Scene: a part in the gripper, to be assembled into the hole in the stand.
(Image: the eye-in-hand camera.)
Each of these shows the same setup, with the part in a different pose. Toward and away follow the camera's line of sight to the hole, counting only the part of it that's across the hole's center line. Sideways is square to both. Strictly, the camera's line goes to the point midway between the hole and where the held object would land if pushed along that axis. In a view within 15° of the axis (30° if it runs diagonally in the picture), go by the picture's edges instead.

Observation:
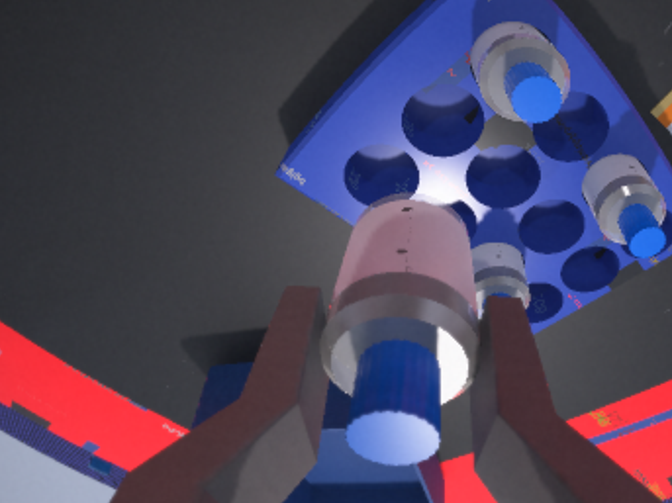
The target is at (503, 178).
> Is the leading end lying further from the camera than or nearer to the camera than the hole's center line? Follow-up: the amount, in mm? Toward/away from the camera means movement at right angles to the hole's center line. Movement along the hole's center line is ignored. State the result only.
nearer, 23 mm

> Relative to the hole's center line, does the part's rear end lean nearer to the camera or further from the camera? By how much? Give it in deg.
nearer, 8°

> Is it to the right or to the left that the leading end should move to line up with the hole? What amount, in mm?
right, 25 mm

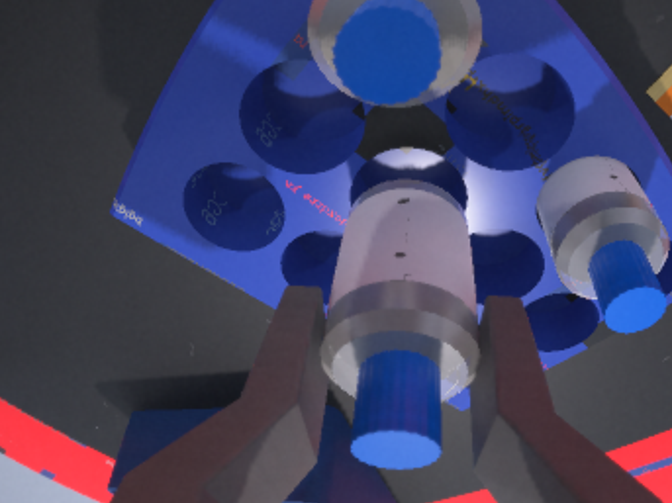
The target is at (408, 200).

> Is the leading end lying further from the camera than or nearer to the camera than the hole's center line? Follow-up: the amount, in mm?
0 mm

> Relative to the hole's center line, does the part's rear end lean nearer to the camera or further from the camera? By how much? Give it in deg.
0°

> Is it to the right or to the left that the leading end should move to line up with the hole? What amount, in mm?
0 mm

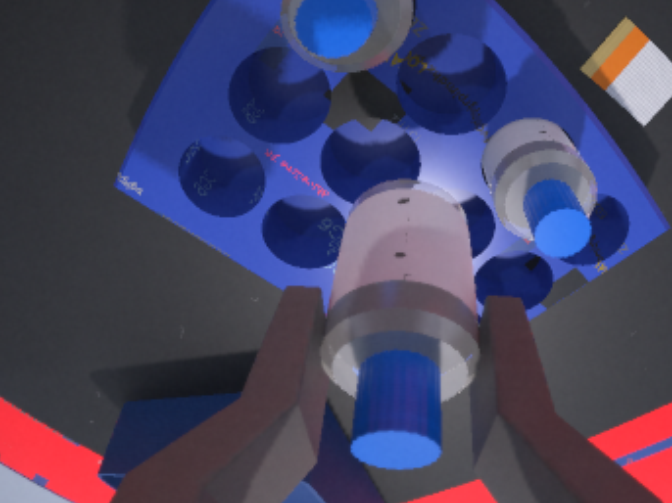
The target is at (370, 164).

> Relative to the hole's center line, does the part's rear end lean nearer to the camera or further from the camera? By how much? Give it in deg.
further, 4°

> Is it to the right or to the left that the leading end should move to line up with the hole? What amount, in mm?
left, 9 mm

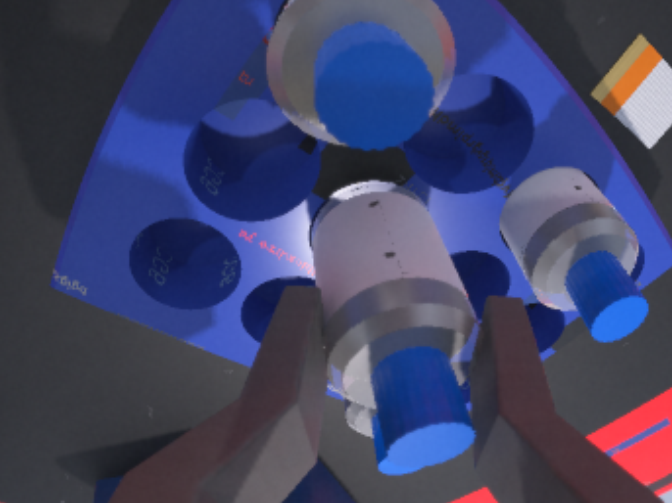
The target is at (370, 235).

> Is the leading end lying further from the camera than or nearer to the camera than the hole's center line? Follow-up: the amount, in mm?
nearer, 2 mm

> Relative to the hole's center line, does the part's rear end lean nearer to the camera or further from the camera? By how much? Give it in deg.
0°

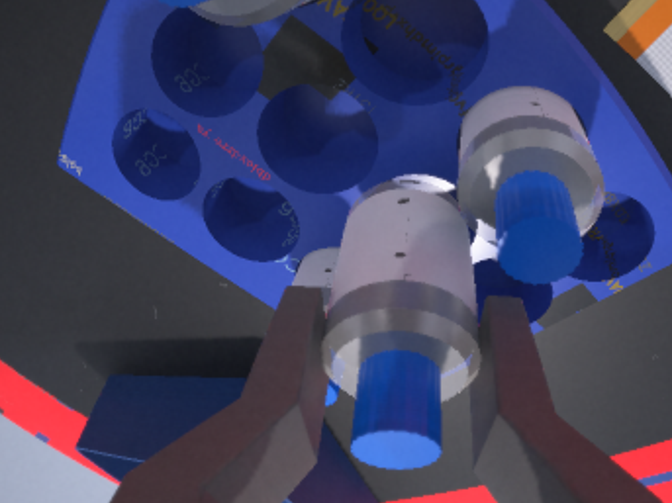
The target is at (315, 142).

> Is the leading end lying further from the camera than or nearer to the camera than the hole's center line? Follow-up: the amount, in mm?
further, 6 mm

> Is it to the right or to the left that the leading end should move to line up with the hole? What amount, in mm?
left, 23 mm

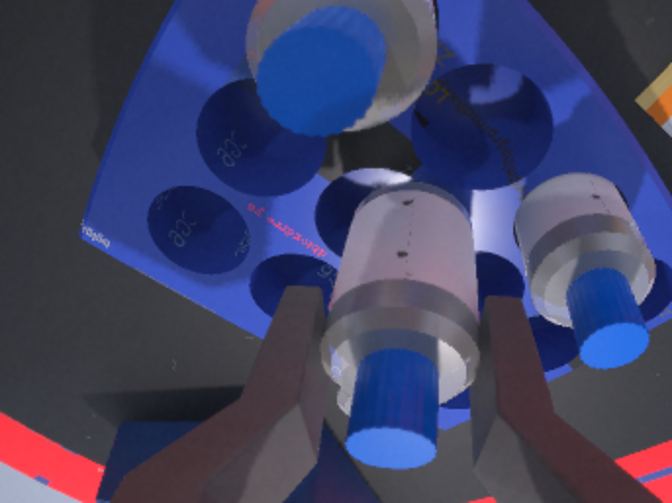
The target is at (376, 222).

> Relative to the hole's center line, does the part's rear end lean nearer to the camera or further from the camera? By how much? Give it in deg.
nearer, 1°

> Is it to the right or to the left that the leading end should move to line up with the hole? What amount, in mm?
left, 7 mm

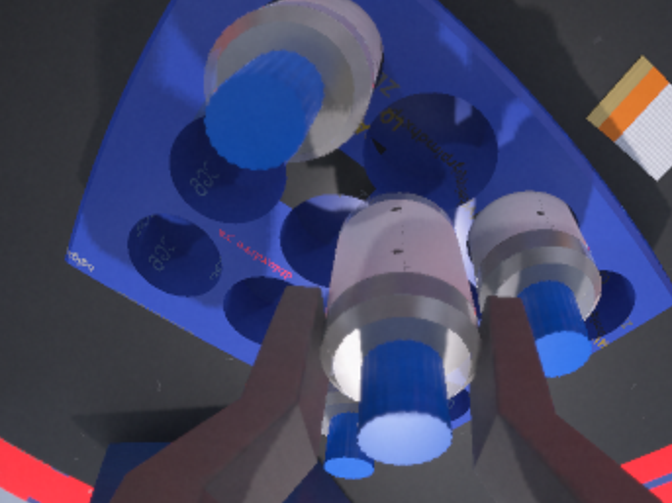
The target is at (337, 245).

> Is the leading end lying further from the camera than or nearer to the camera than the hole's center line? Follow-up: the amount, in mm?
nearer, 5 mm

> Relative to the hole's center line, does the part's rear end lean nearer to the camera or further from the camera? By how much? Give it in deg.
nearer, 5°

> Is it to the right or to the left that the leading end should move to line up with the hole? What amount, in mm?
left, 12 mm

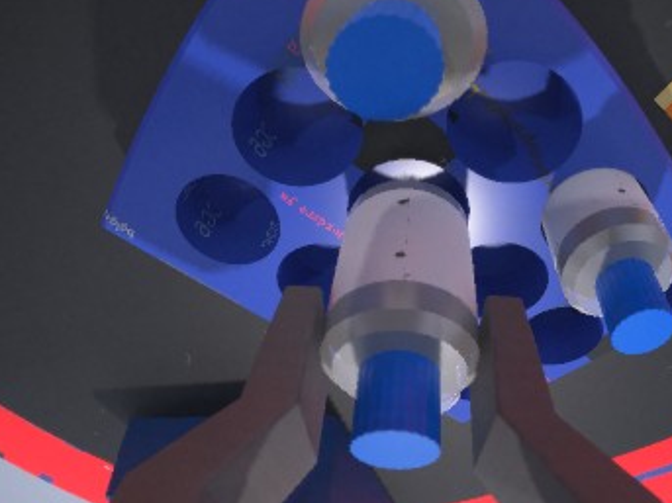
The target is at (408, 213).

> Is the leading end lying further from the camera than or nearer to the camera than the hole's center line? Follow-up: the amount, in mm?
0 mm

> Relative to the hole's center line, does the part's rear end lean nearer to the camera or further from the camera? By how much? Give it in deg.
0°

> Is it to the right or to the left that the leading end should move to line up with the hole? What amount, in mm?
0 mm
